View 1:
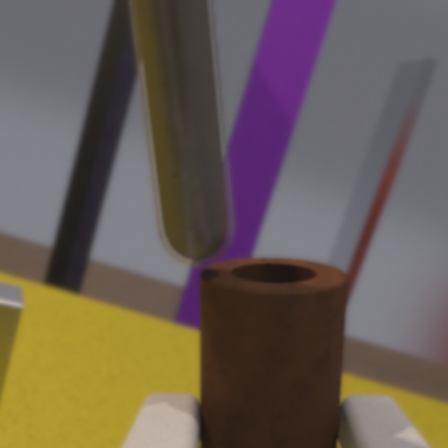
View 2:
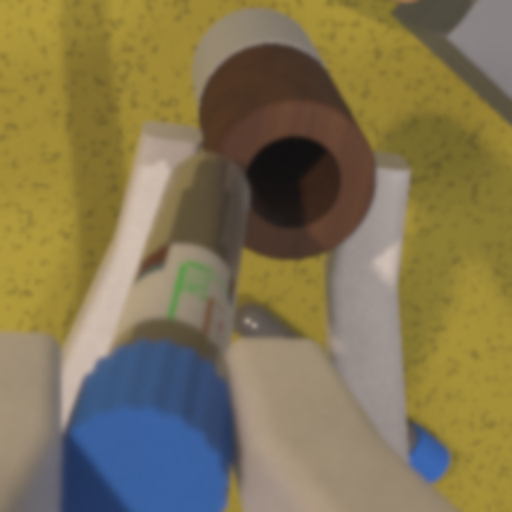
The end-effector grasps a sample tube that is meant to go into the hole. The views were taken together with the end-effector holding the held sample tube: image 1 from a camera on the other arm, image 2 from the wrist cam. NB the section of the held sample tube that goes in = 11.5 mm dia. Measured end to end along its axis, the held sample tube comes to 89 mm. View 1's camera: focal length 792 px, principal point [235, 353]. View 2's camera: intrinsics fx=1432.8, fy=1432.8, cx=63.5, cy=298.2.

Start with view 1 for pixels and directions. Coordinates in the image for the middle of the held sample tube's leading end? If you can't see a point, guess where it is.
[199, 263]
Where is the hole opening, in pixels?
[274, 272]
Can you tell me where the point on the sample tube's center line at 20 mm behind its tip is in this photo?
[185, 129]
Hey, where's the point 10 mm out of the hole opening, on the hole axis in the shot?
[276, 208]
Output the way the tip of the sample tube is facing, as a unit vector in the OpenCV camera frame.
[0.09, 0.94, 0.33]
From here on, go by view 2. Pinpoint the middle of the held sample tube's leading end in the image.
[209, 184]
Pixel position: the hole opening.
[292, 182]
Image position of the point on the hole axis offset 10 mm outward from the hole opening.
[300, 204]
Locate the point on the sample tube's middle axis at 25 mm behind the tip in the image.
[195, 240]
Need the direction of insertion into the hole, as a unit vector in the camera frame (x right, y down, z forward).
[0.05, -0.36, 0.93]
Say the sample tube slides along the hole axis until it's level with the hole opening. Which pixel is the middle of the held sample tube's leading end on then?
[208, 181]
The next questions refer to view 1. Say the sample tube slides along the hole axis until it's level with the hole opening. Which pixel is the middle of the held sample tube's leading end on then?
[199, 273]
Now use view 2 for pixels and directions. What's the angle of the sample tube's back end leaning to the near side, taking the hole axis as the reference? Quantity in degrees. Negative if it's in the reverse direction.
2
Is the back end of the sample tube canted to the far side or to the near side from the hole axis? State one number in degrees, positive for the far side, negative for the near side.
-2
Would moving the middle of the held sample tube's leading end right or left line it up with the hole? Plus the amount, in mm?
11 mm right
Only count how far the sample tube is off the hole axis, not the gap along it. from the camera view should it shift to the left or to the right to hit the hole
to the right
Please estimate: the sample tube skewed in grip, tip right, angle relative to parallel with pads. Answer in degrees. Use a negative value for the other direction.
9
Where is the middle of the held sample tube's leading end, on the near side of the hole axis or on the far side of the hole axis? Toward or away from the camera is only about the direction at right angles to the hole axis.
near side
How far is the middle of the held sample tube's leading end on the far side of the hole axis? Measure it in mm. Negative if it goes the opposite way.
-3
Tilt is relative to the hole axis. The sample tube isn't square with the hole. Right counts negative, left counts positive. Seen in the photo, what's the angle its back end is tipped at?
6°
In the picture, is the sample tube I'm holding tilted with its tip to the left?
No
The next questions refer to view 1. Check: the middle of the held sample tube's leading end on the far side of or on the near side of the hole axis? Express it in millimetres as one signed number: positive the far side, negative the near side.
-2
